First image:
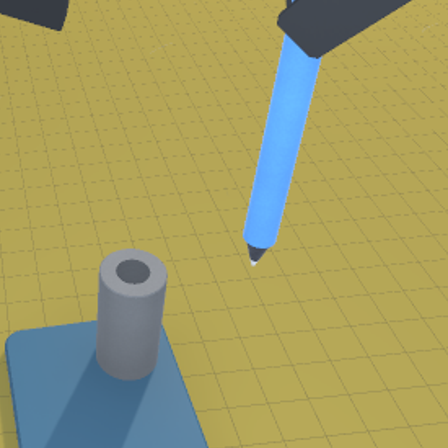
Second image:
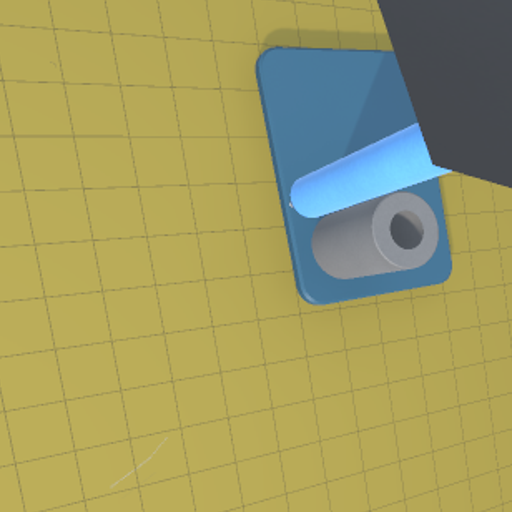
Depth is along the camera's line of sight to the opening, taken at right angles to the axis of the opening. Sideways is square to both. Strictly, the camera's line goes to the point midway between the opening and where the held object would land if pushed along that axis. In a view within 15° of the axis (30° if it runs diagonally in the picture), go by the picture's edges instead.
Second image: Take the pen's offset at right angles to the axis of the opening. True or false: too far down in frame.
False
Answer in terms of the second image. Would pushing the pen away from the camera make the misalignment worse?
No
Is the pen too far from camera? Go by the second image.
No
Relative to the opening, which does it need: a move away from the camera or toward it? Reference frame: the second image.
away
